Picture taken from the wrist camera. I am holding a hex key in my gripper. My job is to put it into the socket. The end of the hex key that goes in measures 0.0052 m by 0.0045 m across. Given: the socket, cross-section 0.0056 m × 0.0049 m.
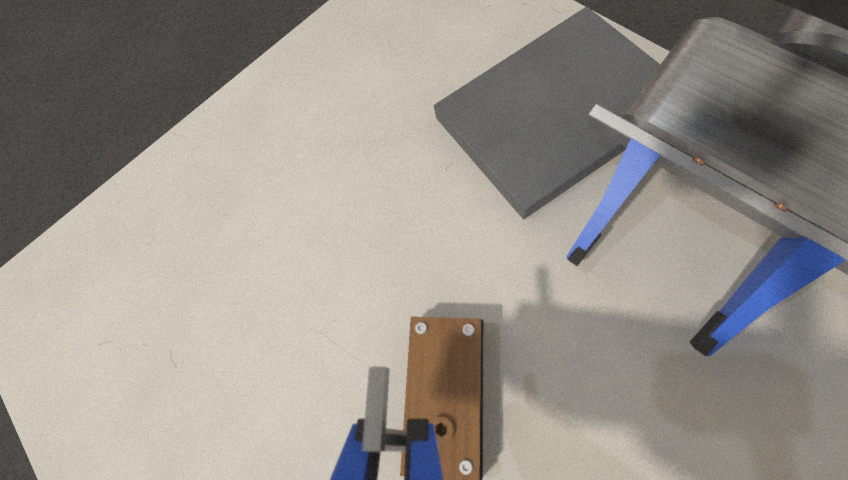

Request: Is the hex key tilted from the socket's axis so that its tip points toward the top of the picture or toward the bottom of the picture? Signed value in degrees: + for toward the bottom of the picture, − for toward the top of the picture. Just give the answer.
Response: 5
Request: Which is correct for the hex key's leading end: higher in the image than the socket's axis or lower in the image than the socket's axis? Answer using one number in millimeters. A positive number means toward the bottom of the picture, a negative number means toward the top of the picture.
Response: 1
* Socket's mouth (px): [441, 429]
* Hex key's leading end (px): [432, 442]
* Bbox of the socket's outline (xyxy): [435, 422, 446, 436]
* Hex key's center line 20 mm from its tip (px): [411, 441]
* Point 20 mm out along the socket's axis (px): [435, 432]
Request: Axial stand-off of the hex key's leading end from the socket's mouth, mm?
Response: Hard to tell from nearly end-on: roughly 34 to 55 mm. A side view would help.
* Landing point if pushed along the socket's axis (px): [446, 433]
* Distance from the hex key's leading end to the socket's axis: 3 mm
